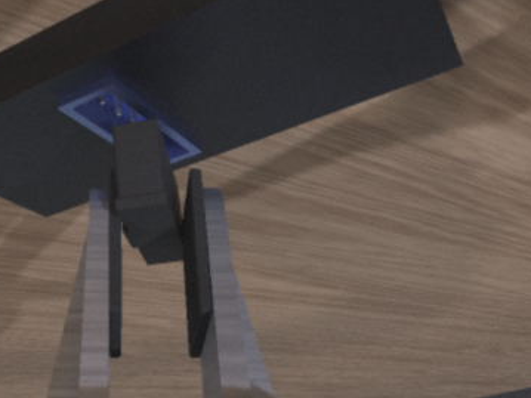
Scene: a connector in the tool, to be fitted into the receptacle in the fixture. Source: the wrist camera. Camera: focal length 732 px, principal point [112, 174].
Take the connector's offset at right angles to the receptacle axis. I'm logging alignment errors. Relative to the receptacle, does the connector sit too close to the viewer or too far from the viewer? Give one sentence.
It sits too far from the viewer.
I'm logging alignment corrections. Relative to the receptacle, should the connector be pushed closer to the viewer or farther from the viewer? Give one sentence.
It should be pushed closer to the viewer.
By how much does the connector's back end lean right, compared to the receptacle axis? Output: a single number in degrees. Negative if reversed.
-2
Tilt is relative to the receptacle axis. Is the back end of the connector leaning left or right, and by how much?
Left, 2°
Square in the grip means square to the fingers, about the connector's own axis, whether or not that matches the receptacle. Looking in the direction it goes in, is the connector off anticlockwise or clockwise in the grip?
anticlockwise
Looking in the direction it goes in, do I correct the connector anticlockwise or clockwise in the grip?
clockwise
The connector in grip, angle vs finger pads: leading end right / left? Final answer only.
left
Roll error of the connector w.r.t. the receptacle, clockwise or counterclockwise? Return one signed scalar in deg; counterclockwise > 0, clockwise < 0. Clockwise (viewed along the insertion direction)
-21
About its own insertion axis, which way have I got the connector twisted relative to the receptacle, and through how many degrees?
Clockwise, through 21 degrees.
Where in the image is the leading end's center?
[147, 158]
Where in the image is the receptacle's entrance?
[135, 132]
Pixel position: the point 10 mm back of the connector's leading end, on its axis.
[152, 203]
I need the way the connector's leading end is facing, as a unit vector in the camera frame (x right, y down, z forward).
[-0.08, -0.91, 0.41]
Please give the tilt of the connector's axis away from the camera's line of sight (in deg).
65
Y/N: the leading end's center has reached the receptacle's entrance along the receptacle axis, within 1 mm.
no
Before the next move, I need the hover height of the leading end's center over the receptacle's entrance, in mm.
6
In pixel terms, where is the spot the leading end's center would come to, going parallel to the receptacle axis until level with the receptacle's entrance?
[144, 133]
